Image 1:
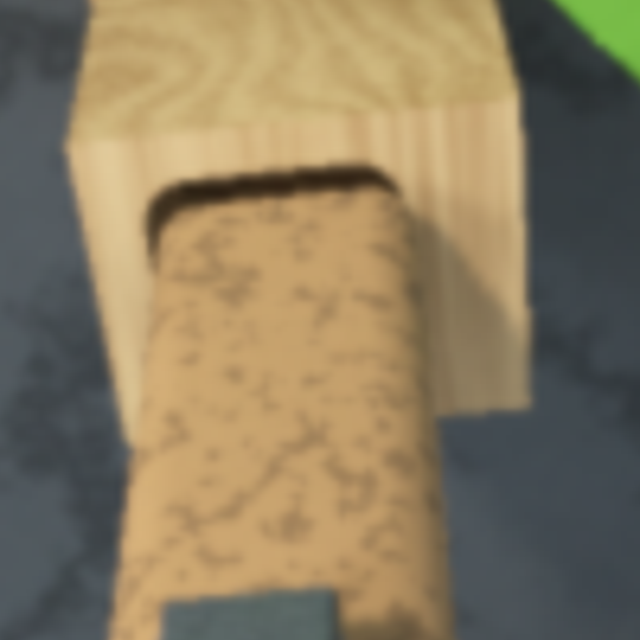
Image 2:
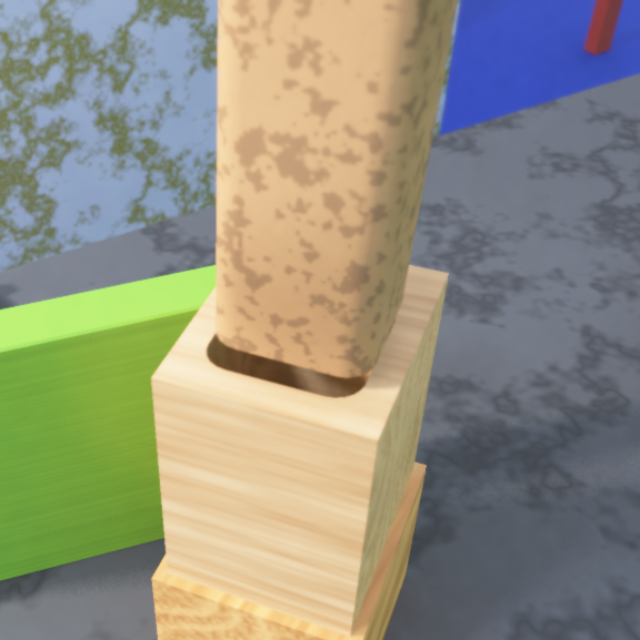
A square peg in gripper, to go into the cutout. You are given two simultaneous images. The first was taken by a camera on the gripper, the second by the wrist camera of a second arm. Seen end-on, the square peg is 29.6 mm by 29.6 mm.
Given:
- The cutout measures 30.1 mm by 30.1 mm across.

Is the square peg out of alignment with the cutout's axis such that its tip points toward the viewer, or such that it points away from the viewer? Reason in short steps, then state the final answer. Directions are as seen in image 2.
If it were straight, the square peg would be seen about 52° from end-on
It's seen about 50° from end-on
Its tail end leans 52 - 50 = 2° toward the viewer, so its tip points away from the viewer
Final answer: away
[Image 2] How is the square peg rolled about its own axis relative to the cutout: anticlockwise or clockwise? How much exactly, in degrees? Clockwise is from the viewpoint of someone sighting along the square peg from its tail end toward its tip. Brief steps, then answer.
Across its tip, its midline runs from (236, 293) to (389, 331)
Matched to the cutout, that would run from (236, 292) to (389, 332)
So it's rolled about 1° anticlockwise
Final answer: anticlockwise, 1°
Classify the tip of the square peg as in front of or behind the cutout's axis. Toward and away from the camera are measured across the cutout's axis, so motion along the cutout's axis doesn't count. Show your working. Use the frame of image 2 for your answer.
Image 2: tip at (311, 311), cutout at (302, 333)
Image 1: tip at (298, 308), cutout at (282, 285)
Let g be the gap along the axis, d the offset away from image 2's camera, and s the offset to the right in image 2
s ≈ 1.4 mm
In image 2 it looks 4.0 mm out along the axis: 0.78 g + 0.63 d = 4.0
In image 1 it looks 1.8 mm across the axis (right is positive): 0.92 d + 0.38 s = 1.8
Solving: g = 4.0 mm, d = 1.4 mm
Final answer: behind
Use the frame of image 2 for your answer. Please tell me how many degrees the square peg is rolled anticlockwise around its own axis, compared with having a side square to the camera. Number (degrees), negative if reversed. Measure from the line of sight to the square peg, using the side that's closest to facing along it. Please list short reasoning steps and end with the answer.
Across its tip, its midline runs from (236, 293) to (389, 331)
Square to the camera, that would run from (231, 304) to (392, 318)
So it's rolled about 14° clockwise
Final answer: -14
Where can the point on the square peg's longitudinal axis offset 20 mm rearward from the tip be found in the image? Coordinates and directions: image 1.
(297, 410)
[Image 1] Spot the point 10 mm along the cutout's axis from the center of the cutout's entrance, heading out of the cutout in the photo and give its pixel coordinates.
(283, 330)
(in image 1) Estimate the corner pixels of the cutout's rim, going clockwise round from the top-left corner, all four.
(136, 184), (400, 157), (418, 379), (175, 402)
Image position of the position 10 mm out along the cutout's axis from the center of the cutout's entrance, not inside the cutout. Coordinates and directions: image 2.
(304, 289)
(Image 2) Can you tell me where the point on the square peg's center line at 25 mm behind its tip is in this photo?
(322, 196)
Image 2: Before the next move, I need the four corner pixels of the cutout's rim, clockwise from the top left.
(256, 272), (402, 305), (356, 405), (195, 362)
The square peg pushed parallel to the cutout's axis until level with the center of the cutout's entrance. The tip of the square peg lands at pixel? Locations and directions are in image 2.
(309, 328)
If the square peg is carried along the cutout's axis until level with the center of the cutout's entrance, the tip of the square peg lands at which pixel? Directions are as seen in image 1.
(297, 291)
